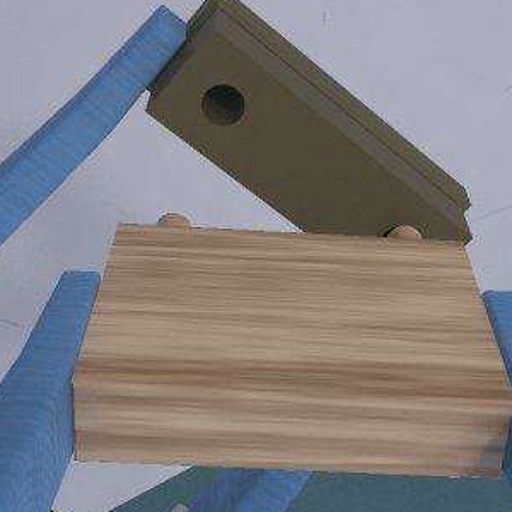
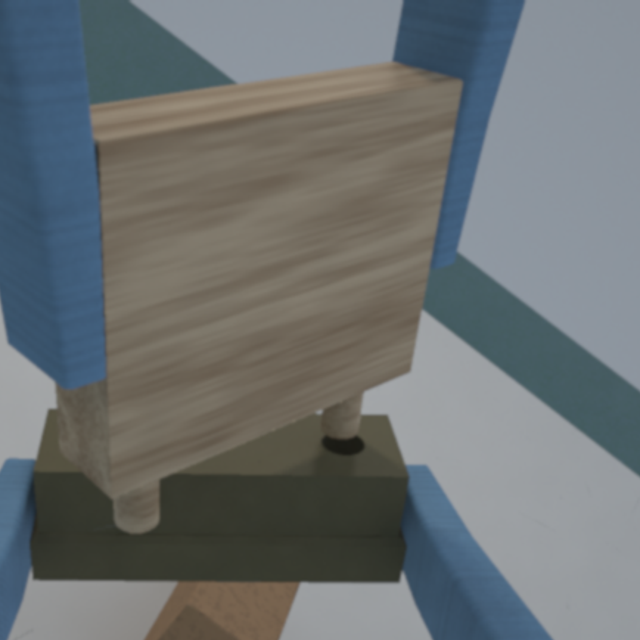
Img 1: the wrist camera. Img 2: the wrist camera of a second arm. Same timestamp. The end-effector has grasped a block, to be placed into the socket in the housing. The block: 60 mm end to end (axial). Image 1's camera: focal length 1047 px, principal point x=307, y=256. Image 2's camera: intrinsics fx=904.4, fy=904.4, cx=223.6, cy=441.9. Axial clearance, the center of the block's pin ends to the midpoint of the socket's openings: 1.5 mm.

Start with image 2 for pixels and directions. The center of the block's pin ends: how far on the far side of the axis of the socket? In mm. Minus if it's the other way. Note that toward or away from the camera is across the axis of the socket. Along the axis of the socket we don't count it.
-11.2

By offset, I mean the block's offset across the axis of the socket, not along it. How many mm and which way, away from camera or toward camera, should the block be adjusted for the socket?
11.2 mm away from the camera.

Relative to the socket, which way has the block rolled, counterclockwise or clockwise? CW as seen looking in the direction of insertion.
Counterclockwise

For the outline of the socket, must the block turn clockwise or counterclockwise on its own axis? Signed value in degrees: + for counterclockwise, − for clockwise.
-36.8

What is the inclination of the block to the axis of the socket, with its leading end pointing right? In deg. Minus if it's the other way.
0.2

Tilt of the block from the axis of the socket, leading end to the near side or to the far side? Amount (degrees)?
Far side, 0.3°

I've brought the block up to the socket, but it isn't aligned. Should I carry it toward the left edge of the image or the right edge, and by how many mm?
The left edge, 4.4 mm
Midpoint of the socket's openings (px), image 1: x=314, y=177
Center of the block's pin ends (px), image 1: x=289, y=234
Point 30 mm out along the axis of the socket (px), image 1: x=321, y=254
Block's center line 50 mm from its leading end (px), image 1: x=292, y=390
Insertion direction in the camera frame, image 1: [-0.03, -0.47, 0.88]
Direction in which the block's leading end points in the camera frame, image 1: [-0.02, -0.48, 0.88]
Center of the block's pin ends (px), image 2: x=245, y=472
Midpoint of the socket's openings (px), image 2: x=221, y=441
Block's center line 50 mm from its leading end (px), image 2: x=265, y=172
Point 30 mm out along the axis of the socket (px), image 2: x=229, y=284
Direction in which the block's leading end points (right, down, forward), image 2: [-0.04, 0.83, 0.56]
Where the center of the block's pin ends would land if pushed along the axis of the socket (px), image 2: x=245, y=479
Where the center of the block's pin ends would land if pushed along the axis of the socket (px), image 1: x=289, y=230
